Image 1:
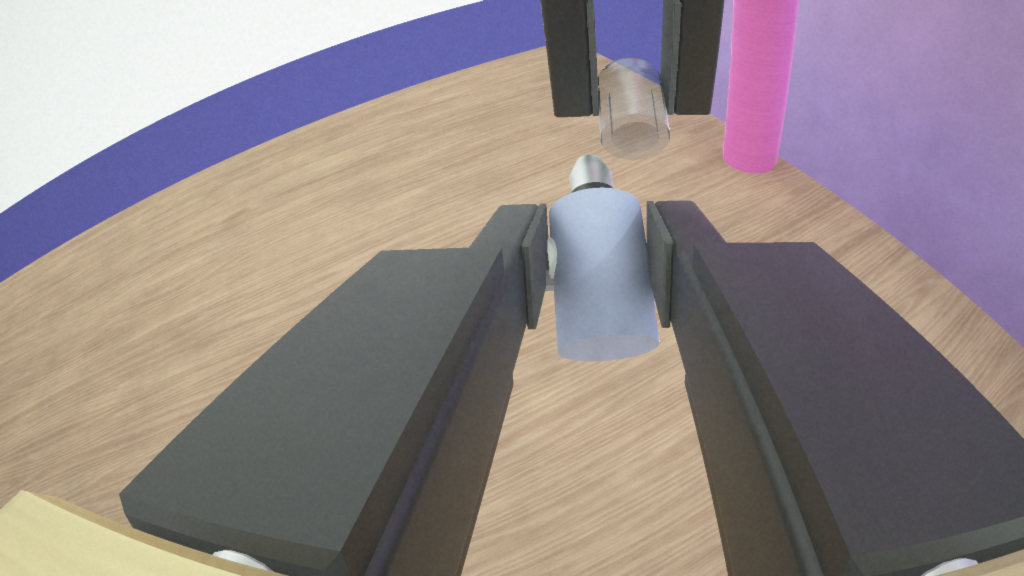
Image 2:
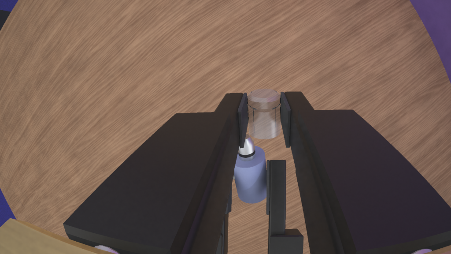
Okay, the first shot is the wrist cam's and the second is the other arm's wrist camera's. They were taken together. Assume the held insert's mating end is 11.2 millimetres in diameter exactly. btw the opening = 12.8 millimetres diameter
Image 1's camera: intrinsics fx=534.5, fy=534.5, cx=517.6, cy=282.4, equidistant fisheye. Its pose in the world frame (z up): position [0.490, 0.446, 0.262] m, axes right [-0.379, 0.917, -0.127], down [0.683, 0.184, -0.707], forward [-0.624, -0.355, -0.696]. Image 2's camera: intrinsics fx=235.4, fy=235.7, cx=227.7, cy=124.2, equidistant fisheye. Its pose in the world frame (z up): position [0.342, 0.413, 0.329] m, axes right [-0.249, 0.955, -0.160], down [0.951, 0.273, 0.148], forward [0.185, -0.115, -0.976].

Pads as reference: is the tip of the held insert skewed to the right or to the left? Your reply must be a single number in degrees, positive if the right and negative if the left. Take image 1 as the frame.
-4
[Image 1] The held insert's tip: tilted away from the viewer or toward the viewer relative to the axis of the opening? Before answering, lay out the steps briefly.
If it were straight, the held insert would be seen about 51° from end-on
It's seen about 56° from end-on
Its rear end leans 56 - 51 = 5° away from the viewer, so its tip points toward the viewer
Final answer: Toward
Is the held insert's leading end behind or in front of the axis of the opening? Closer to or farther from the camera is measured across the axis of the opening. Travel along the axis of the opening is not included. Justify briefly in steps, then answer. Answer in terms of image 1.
Image 1: tip at (588, 161), opening at (635, 137)
Image 2: tip at (244, 136), opening at (264, 131)
Let g be the gap along the axis, d the offset away from image 1's camera, and s the offset to the right in image 1
s ≈ -12.9 mm
In image 1 it looks 5.2 mm out along the axis: 0.75 g + 0.66 d + 0.04 s = 5.2
In image 2 it looks 3.2 mm out along the axis: 0.87 g - 0.49 d + 0.02 s = 3.2
Solving: g = 5.4 mm, d = 2.5 mm
Final answer: Behind
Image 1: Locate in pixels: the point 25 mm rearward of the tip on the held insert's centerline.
(598, 245)
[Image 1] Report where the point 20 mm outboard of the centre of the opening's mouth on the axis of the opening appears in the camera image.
(641, 198)
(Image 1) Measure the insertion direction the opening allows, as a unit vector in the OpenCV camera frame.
[0.05, -0.90, 0.43]
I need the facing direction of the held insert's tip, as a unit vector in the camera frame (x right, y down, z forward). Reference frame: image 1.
[-0.04, -0.93, 0.37]
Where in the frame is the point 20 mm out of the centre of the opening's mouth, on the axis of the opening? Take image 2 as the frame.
(264, 158)
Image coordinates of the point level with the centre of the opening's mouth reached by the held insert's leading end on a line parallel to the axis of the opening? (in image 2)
(243, 129)
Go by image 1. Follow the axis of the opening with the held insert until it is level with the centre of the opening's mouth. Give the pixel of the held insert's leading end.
(588, 146)
